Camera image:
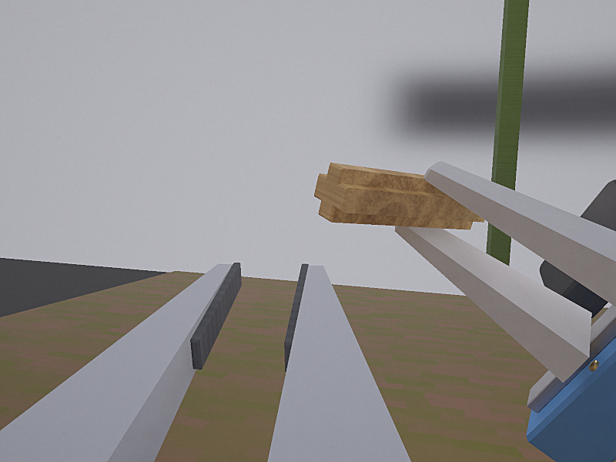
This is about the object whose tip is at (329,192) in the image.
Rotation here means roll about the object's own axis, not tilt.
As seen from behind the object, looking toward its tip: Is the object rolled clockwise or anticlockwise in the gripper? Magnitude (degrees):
19.3 degrees clockwise
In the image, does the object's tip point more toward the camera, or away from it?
toward
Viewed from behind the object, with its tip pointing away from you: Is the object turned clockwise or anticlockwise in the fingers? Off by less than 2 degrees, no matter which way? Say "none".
clockwise
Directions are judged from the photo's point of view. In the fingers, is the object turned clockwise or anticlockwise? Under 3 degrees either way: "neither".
anticlockwise
